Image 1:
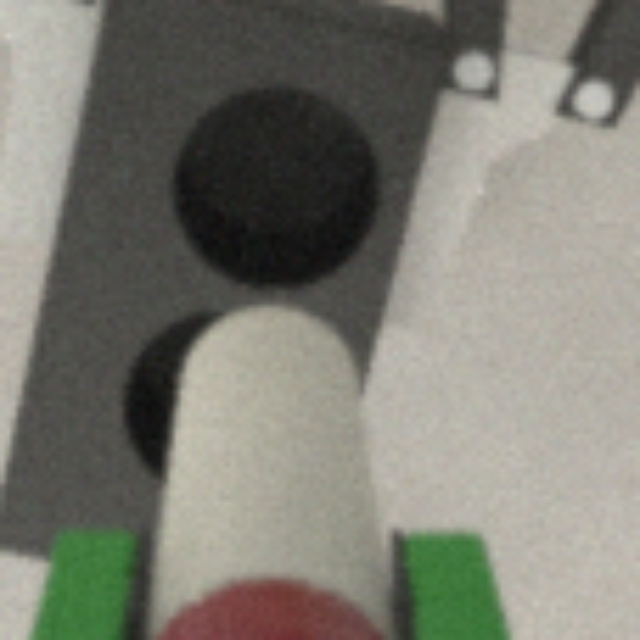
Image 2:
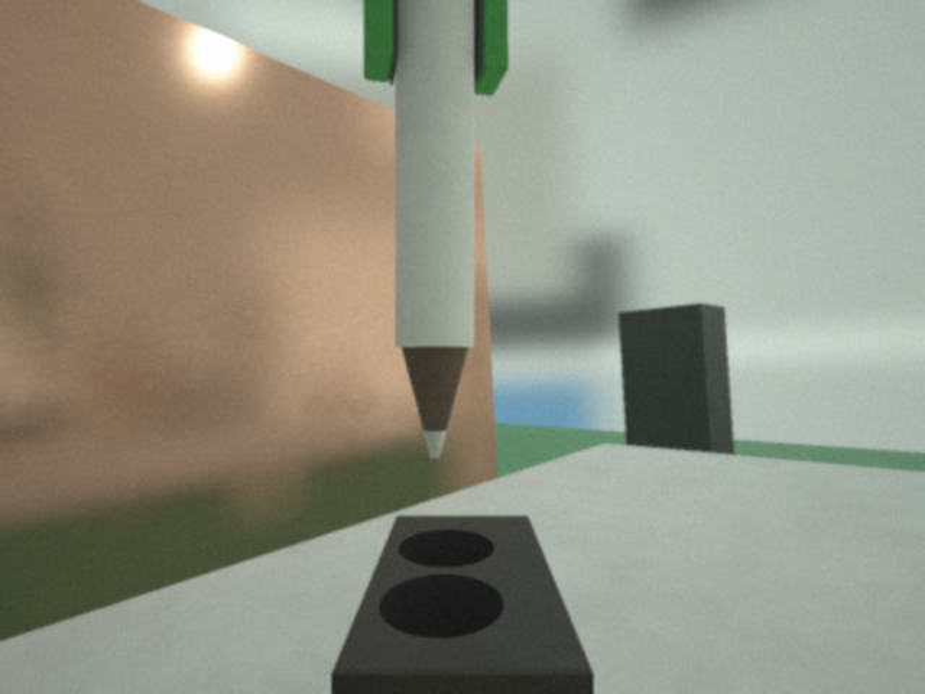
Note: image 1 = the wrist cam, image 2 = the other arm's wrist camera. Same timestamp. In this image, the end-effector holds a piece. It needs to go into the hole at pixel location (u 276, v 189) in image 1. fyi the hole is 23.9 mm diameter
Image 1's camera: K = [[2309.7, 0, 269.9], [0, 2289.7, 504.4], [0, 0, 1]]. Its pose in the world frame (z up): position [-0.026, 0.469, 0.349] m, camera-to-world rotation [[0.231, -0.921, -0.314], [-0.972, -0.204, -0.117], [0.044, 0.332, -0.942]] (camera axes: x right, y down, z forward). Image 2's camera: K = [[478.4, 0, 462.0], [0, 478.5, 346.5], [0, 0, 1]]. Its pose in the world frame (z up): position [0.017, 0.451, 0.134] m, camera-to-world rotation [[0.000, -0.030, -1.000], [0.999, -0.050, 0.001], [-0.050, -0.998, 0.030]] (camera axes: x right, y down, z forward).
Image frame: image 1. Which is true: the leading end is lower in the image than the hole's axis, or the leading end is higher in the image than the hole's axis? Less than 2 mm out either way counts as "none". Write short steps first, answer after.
Leading end at (270, 335), hole at (276, 189)
Gap along the axis ≈ 25.3 mm
Pushed straight in, it lands at (271, 282)
Its miss has a component of 93.0 px toward the bottom of the picture
Scale that way ≈ 8.5 px/mm
Offset = 93.0 / 8.5 = 10.9 mm
Answer: lower
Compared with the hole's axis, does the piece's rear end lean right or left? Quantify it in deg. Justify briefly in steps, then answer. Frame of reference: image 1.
Leading end at (270, 335)
50 mm back along its center line: (270, 472)
If it were straight, that would be at (268, 477)
The difference has a component of 1.9 px right
At about 11.78 px/mm, that's 1.9 / 11.78 = 0.2 mm
Its rear end leans asin(0.2 / 50) = 0° that way
Answer: 0 deg
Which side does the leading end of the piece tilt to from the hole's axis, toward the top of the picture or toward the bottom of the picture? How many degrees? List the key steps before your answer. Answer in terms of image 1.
Leading end at (270, 335)
50 mm back along its center line: (270, 472)
If it were straight, that would be at (268, 477)
The difference has a component of 4.8 px toward the top of the picture
At about 11.14 px/mm, that's 4.8 / 11.14 = 0.4 mm
Its rear end leans asin(0.4 / 50) = 0° that way
Answer: 0 deg
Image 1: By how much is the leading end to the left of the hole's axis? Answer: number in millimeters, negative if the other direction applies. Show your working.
Leading end at (270, 335), hole at (276, 189)
Gap along the axis ≈ 25.3 mm
Pushed straight in, it lands at (271, 282)
Its miss has a component of 5.2 px left
Scale that way ≈ 8.69 px/mm
Offset = 5.2 / 8.69 = 0.6 mm
Answer: 0.6
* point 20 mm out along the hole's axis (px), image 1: (276, 223)
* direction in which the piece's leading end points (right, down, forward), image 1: [0.00, -0.31, 0.95]
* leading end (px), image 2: (435, 457)
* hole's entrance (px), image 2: (441, 602)
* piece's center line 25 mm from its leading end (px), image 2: (434, 341)
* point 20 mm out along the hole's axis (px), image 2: (441, 497)
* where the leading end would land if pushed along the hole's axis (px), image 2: (434, 576)
